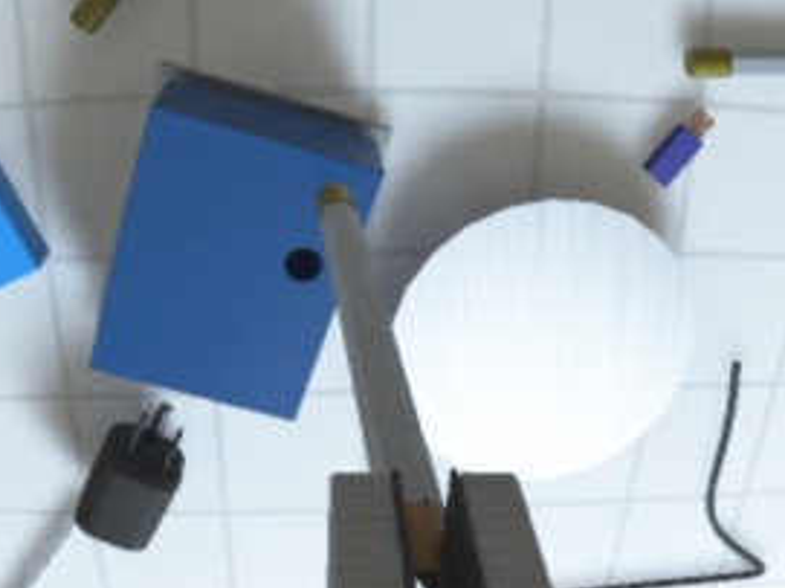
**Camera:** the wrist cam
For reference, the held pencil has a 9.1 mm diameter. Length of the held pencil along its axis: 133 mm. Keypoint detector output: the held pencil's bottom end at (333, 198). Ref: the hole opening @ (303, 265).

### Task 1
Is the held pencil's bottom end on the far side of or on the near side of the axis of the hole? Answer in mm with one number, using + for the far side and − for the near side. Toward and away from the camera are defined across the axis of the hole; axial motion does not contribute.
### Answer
-21.5

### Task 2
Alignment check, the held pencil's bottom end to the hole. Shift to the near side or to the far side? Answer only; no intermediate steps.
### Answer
far side

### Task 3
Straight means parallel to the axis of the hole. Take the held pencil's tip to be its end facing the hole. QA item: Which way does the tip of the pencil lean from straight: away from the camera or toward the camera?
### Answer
The tip leans 2° toward the camera.

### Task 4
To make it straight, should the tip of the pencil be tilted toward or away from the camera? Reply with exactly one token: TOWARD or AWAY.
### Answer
AWAY
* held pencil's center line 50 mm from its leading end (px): (356, 288)
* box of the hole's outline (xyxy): [284, 247, 322, 282]
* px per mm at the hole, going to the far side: 3.5
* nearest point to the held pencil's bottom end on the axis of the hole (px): (303, 279)
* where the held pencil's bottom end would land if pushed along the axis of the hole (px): (332, 186)
